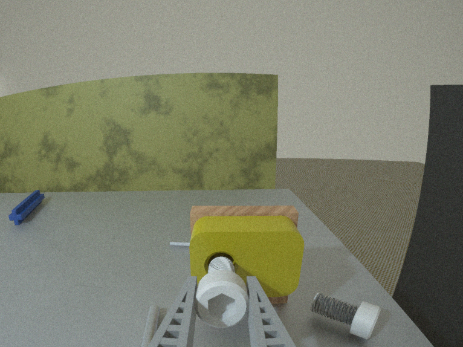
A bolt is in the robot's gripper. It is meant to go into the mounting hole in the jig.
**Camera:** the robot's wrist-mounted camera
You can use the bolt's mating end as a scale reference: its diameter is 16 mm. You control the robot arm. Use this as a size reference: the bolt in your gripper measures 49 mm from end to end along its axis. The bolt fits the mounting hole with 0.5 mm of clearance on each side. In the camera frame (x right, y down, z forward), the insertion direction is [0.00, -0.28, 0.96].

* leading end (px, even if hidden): [221, 268]

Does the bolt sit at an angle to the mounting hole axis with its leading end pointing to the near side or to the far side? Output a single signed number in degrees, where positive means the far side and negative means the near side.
12
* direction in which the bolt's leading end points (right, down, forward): [-0.01, -0.08, 1.00]
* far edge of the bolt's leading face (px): [221, 278]
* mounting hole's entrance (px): [221, 266]
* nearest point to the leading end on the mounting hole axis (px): [221, 267]
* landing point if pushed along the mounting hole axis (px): [221, 266]
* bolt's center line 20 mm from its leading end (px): [221, 281]
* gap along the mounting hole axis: 1.6 mm
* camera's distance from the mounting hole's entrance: 17.1 cm
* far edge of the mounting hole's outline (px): [221, 277]
